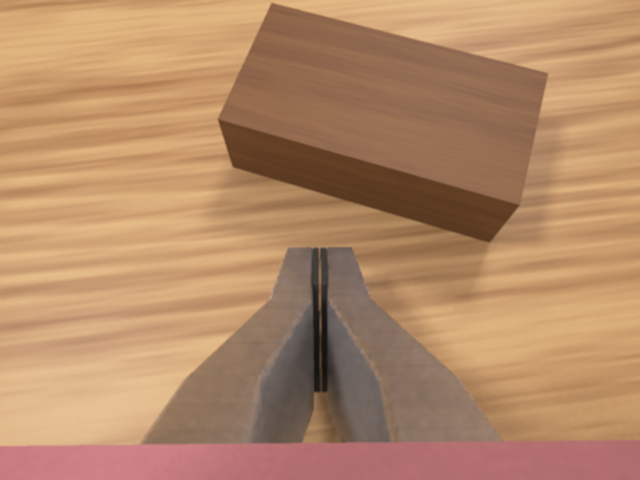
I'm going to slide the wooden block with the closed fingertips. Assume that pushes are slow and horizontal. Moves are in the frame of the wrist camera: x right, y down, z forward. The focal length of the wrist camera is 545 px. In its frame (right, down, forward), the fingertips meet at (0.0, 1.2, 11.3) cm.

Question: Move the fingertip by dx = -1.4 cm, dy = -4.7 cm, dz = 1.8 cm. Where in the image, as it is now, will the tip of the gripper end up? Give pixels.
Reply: (260, 94)

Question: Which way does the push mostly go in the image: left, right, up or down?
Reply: up

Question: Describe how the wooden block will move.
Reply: It slides, and turns clockwise by about 30° (seen from above).
